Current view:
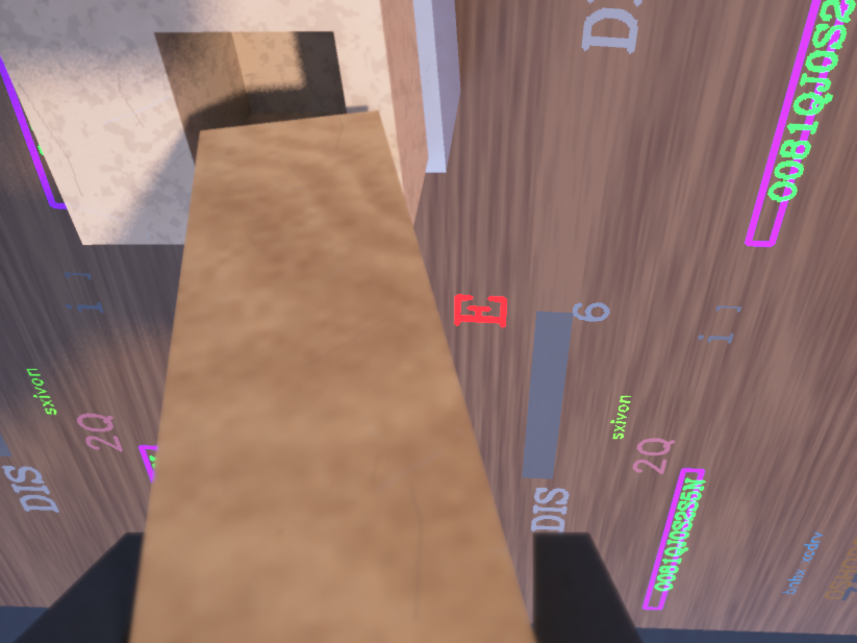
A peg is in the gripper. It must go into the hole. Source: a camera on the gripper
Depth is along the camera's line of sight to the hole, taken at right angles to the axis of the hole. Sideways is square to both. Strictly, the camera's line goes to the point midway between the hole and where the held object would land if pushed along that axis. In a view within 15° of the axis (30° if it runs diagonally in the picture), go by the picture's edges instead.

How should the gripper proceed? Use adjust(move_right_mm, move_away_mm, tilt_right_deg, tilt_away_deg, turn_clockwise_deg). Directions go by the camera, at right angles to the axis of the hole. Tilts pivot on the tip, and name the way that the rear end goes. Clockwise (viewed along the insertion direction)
adjust(-15.2, -5.1, -13, 10, 0)
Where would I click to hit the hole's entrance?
(263, 115)
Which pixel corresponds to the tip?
(306, 195)
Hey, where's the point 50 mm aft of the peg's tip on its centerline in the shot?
(321, 346)
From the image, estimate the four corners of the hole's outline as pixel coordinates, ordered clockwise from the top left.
(153, 32), (333, 31), (359, 187), (201, 188)
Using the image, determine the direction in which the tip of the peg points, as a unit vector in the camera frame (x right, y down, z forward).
[-0.27, -0.58, 0.77]
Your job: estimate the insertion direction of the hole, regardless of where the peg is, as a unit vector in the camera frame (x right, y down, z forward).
[0.00, -0.61, 0.79]
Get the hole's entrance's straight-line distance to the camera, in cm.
18.0 cm
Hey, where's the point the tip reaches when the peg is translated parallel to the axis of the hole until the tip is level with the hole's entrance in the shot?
(319, 167)
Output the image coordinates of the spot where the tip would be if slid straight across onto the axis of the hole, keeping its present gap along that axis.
(246, 141)
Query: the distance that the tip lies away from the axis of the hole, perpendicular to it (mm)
16.1 mm
